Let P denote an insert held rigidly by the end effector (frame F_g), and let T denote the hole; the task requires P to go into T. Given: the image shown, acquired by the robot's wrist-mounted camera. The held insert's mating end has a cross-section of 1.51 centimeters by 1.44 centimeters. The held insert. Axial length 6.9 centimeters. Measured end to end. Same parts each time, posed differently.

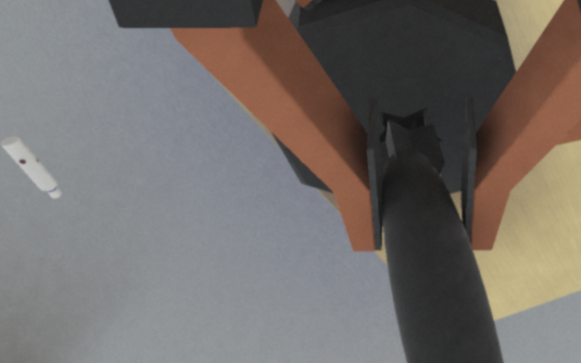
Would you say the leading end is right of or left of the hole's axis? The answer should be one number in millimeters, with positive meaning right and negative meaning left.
-0.5

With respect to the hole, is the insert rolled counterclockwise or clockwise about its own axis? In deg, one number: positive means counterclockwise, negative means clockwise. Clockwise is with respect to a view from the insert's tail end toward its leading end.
-16
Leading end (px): (403, 146)
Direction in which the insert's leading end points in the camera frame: [-0.17, -0.65, 0.74]
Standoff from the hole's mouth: 6.7 mm

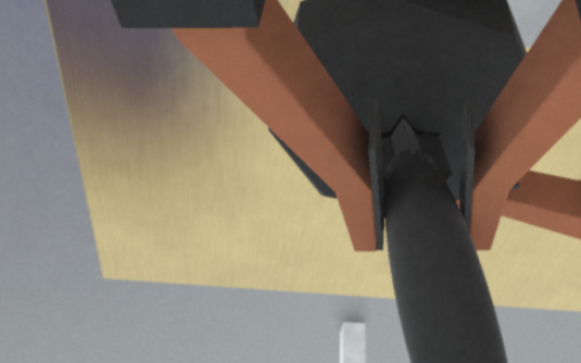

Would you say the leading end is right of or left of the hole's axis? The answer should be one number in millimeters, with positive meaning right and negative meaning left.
-0.2

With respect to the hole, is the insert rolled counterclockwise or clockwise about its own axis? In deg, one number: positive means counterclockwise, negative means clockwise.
-3
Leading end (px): (403, 149)
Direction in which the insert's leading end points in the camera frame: [-0.18, -0.62, 0.76]
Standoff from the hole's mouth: 1.6 mm

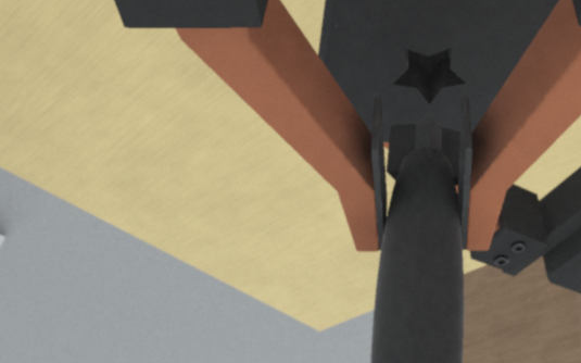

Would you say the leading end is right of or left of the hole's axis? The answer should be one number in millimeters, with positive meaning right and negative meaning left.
-0.5

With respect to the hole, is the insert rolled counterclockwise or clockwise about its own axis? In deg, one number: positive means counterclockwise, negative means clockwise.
28
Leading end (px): (426, 137)
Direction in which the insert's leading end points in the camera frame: [0.02, -0.75, 0.67]
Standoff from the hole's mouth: 15.8 mm

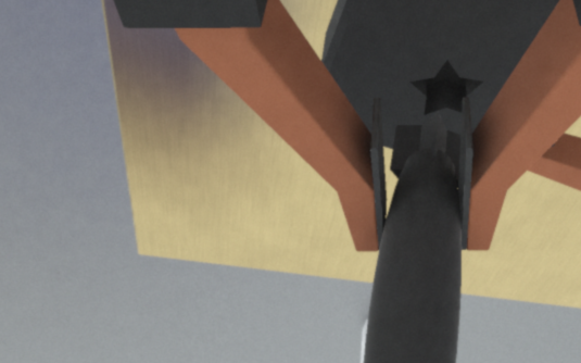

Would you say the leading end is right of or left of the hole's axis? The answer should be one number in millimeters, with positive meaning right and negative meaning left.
-3.6

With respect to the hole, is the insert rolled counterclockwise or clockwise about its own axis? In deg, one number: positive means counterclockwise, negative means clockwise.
-10
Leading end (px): (431, 139)
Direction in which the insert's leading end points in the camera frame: [0.06, -0.72, 0.69]
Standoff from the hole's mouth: 15.4 mm

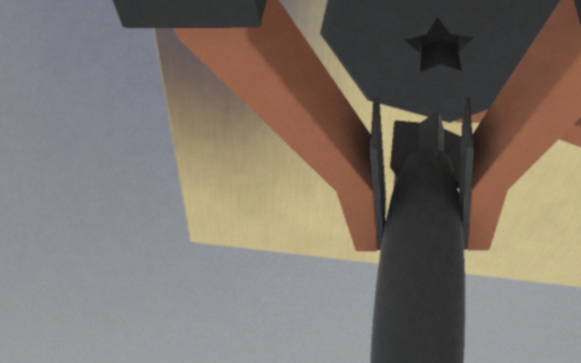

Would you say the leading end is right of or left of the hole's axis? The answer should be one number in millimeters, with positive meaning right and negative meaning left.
-2.0

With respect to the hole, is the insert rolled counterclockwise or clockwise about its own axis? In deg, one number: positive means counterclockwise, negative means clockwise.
-21
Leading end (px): (426, 136)
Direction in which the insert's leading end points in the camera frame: [0.02, -0.75, 0.66]
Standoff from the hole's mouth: 29.6 mm
